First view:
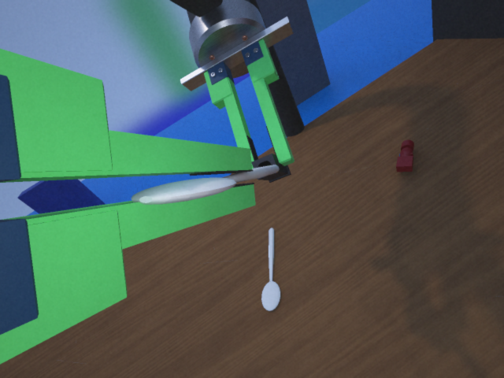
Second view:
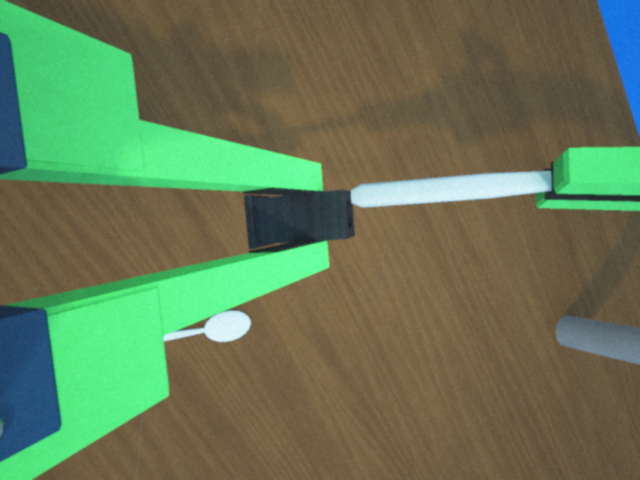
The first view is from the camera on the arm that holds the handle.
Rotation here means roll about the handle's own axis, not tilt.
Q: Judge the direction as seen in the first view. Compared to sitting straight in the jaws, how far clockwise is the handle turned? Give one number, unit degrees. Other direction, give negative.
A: 0
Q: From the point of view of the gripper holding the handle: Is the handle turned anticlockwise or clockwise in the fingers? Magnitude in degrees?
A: 0°
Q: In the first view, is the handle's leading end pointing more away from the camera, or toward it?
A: away
